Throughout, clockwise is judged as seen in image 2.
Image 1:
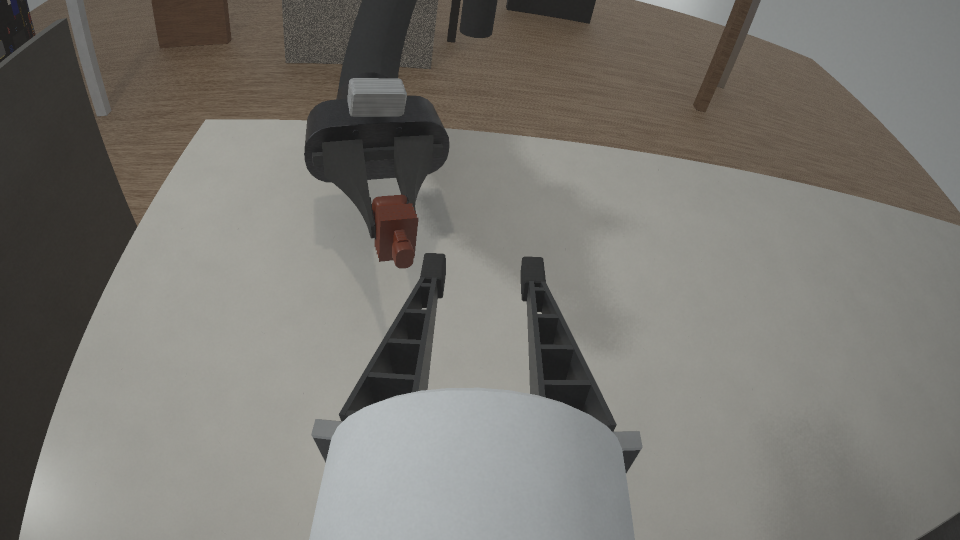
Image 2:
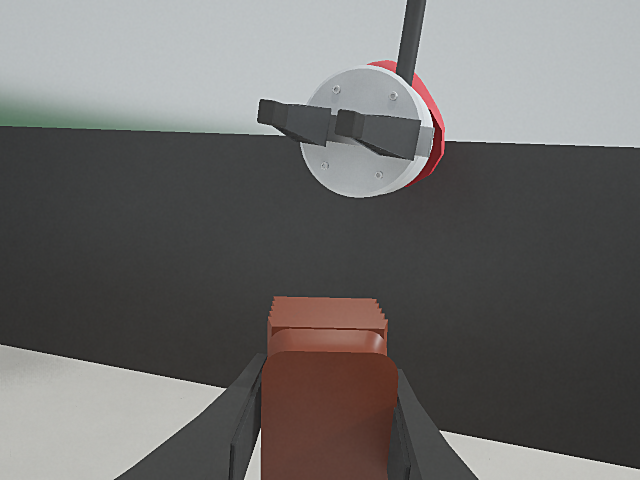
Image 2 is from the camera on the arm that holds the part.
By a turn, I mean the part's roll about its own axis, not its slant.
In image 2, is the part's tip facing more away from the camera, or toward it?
Away
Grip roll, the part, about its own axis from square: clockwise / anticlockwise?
Anticlockwise
